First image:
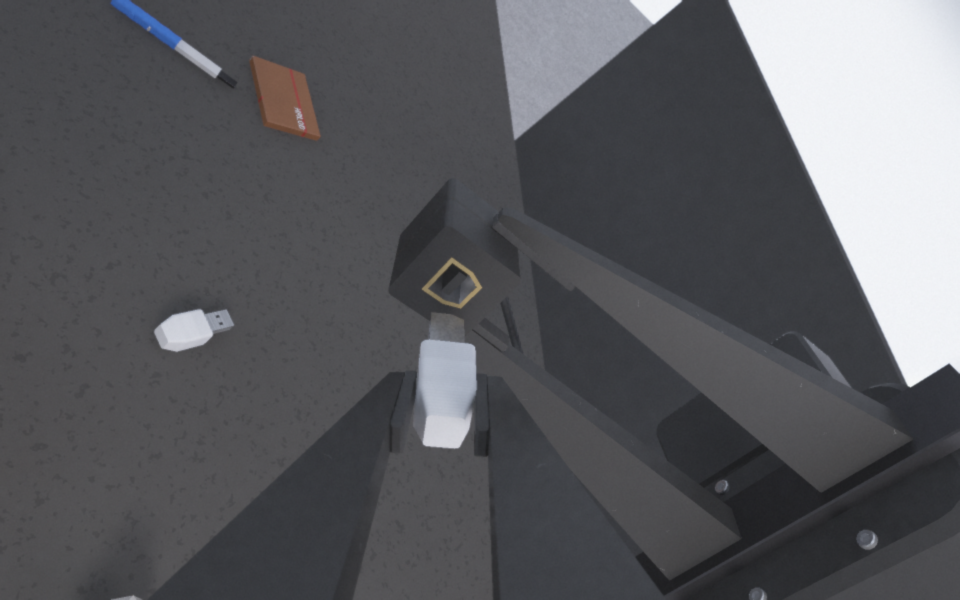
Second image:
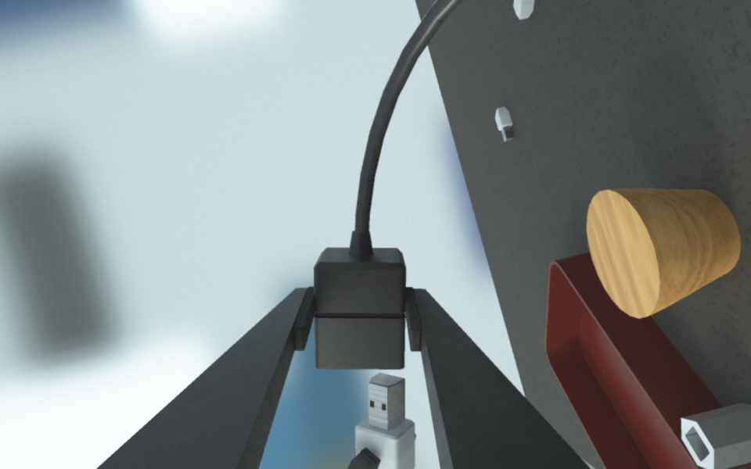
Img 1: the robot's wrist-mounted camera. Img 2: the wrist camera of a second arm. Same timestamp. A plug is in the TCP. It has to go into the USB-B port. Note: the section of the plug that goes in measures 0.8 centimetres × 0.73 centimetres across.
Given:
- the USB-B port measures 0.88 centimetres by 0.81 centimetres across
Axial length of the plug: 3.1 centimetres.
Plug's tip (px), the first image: x=445, y=327
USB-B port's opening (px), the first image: x=454, y=285
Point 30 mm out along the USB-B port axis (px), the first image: x=448, y=373
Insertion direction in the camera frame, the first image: [0.01, -0.57, 0.83]
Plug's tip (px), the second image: x=385, y=379
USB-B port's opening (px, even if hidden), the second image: x=360, y=352
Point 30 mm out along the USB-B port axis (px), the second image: x=360, y=455
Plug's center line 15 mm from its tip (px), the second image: x=385, y=433
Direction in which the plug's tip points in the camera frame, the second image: [-0.01, -0.99, -0.12]
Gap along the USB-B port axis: 6.2 mm
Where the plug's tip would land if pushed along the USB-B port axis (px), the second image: x=385, y=357
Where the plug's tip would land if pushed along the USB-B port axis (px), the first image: x=447, y=311
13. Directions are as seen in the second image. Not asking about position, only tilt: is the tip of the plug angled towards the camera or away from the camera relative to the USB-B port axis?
Away
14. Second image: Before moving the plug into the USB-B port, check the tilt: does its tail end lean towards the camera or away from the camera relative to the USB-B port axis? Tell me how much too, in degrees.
3° towards
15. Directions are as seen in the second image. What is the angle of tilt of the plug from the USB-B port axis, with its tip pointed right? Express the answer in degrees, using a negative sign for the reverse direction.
-1
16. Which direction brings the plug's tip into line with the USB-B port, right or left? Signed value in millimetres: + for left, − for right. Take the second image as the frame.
+6.4
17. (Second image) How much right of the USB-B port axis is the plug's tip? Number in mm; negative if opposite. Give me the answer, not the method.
+6.4
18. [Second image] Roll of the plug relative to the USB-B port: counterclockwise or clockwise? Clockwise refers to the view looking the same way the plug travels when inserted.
Counterclockwise
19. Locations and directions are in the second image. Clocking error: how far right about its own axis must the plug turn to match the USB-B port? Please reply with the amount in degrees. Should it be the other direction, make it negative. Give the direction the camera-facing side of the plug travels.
+32
